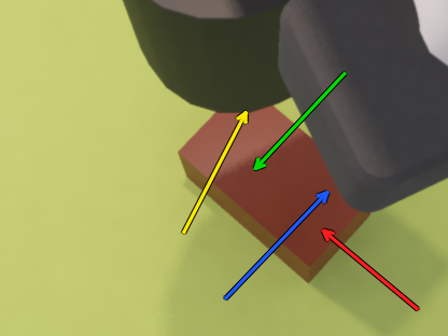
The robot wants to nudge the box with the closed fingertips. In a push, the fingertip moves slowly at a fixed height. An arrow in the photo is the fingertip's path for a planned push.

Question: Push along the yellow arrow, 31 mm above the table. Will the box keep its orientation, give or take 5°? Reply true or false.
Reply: false
